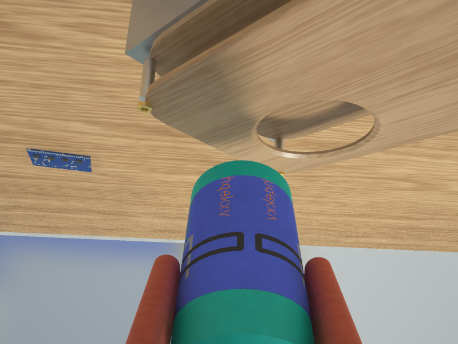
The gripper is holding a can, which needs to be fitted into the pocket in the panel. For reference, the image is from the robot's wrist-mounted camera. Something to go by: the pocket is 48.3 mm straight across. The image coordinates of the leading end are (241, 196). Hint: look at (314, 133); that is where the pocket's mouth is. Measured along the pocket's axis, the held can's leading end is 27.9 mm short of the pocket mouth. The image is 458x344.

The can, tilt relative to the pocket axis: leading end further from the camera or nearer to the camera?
further
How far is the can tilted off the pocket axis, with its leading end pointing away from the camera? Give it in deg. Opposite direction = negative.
29.9
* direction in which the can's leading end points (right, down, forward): [0.02, -0.62, 0.78]
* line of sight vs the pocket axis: 63.2 deg
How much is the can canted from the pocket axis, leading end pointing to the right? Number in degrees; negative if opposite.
-3.6
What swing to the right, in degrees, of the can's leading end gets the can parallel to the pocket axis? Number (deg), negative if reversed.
3.6
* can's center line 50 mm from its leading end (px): (242, 309)
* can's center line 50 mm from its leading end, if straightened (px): (239, 333)
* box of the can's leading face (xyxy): [197, 161, 285, 227]
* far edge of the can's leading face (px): (245, 227)
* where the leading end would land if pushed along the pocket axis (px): (241, 133)
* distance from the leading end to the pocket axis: 30.1 mm
